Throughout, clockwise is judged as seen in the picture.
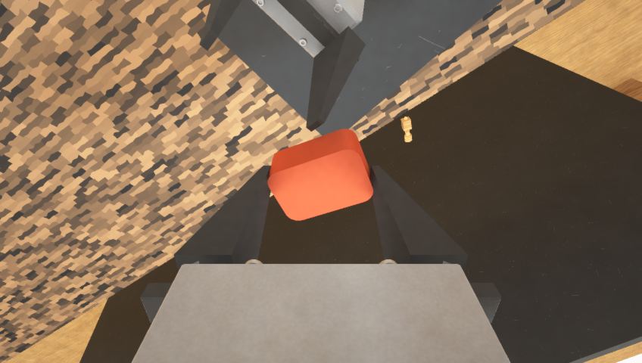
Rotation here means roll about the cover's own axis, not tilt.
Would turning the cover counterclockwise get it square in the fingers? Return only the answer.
No
